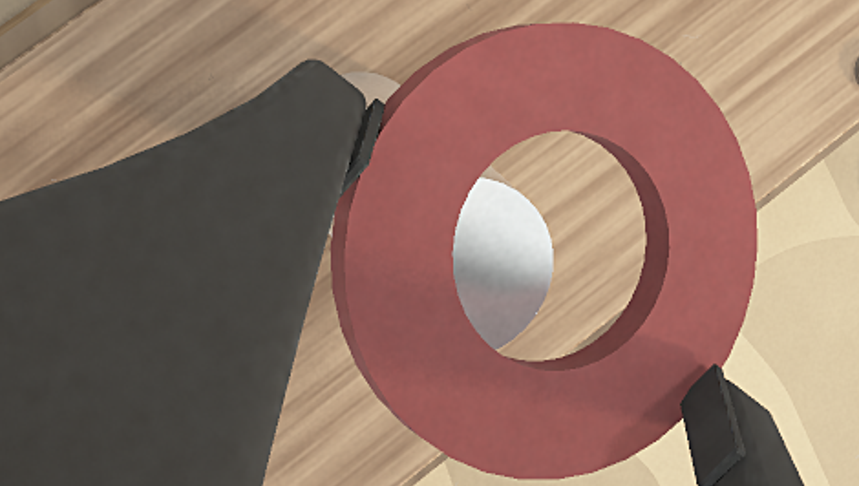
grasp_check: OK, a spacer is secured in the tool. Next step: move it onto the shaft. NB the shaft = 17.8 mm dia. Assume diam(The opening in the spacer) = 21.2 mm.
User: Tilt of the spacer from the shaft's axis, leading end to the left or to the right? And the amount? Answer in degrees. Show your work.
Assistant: Leading end at (543, 244)
10 mm back along its center line: (593, 259)
If it were straight, that would be at (581, 280)
The difference has a component of 13.3 px to the right
At about 11.23 px/mm, that's 13.3 / 11.23 = 1.2 mm
Its tail end leans asin(1.2 / 10) = 7° that way, so its leading end points to the left
Answer: 7° left

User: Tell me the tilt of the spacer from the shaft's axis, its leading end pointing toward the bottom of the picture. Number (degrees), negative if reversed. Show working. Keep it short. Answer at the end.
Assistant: Leading end at (543, 244)
10 mm back along its center line: (593, 259)
If it were straight, that would be at (581, 280)
The difference has a component of 18.8 px toward the top of the picture
At about 11.33 px/mm, that's 18.8 / 11.33 = 1.7 mm
Its tail end leans asin(1.7 / 10) = 10° that way, so its leading end points toward the bottom of the picture
Answer: +10

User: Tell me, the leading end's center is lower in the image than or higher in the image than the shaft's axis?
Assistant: Higher

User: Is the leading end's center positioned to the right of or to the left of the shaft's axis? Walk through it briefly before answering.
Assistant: Leading end at (543, 244), shaft at (462, 269)
Gap along the axis ≈ 4.2 mm
Pushed straight on, it lands at (529, 230)
Its miss has a component of 67.8 px to the right
Scale that way ≈ 10.35 px/mm
Offset = 67.8 / 10.35 = 6.6 mm
Answer: Right
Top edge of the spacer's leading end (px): (528, 24)
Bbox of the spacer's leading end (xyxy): [329, 23, 732, 464]
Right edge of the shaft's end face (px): (553, 260)
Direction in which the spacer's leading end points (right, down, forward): [-0.41, 0.00, 0.91]
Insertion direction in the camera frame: [-0.30, -0.18, 0.94]
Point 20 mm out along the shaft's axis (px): (527, 350)
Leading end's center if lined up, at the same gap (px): (474, 284)
